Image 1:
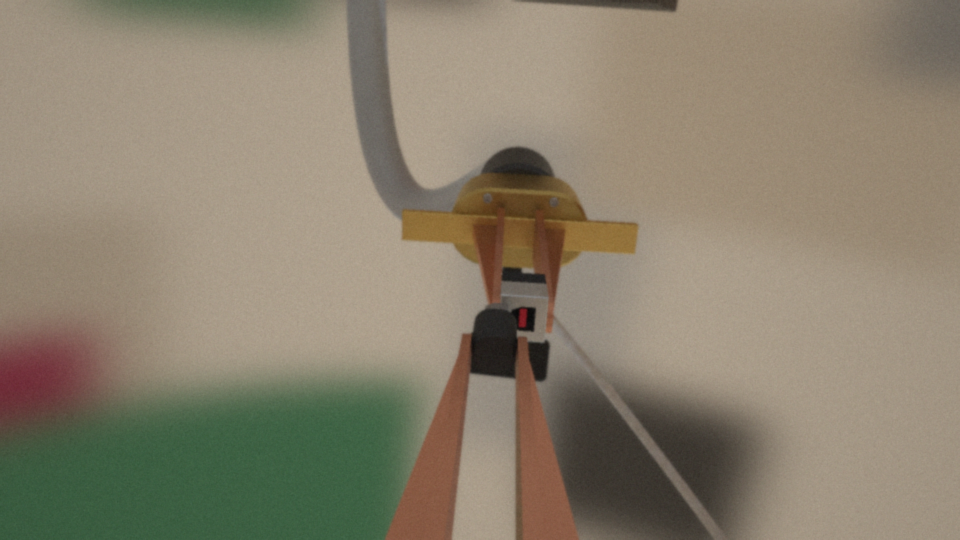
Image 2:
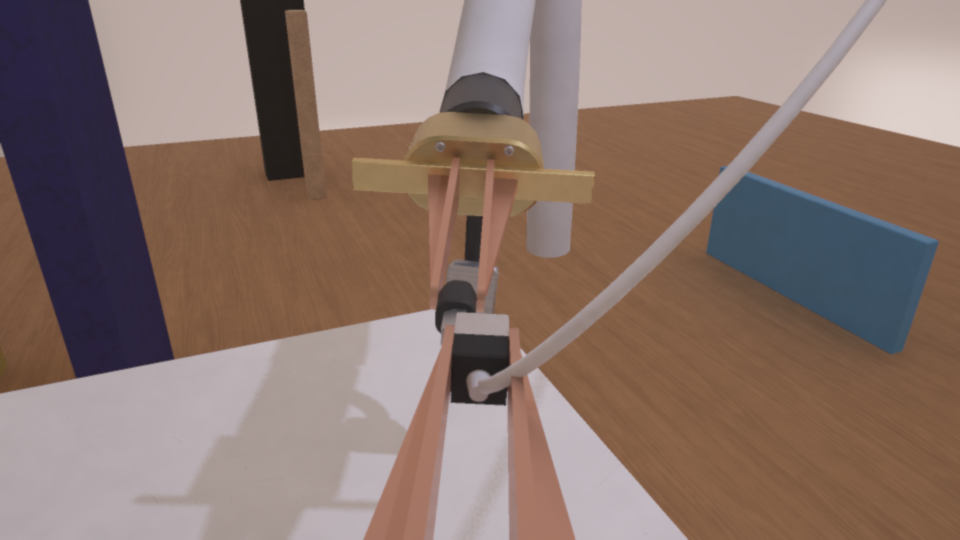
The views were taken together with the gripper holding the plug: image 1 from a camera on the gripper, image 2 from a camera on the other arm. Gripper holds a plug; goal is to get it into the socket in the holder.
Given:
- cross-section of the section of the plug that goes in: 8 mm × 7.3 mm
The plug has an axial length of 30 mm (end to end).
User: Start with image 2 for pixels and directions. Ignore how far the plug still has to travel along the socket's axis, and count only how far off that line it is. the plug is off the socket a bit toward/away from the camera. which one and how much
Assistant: away, 2 mm
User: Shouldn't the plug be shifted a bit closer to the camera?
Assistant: Yes
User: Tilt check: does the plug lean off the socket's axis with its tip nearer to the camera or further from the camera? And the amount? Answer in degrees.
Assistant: 0°
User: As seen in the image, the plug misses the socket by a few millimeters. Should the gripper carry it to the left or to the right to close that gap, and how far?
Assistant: To the right, 9 mm
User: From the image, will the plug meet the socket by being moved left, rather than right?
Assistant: No
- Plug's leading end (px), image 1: (496, 313)
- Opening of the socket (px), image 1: (522, 319)
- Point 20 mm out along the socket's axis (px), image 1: (524, 345)
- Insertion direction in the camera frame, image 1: [0.04, -0.31, 0.95]
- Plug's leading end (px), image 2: (452, 338)
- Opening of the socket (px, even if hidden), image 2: (481, 336)
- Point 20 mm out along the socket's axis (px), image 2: (483, 306)
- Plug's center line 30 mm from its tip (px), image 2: (458, 295)
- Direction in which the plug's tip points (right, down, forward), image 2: [-0.02, 0.40, -0.92]
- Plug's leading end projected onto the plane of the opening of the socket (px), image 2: (452, 338)
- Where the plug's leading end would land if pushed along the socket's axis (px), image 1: (496, 313)
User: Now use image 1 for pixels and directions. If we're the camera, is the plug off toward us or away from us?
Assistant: toward us
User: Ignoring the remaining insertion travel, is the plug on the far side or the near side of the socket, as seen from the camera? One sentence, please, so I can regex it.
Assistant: It is on the near side.
